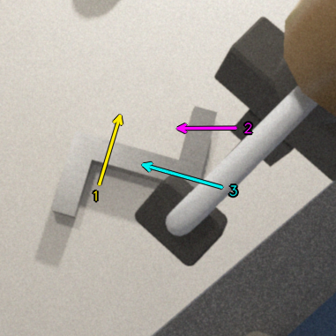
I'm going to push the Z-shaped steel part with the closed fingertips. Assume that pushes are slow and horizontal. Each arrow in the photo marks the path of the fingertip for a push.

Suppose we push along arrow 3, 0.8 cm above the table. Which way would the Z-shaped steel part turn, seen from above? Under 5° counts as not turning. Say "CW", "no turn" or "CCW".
no turn
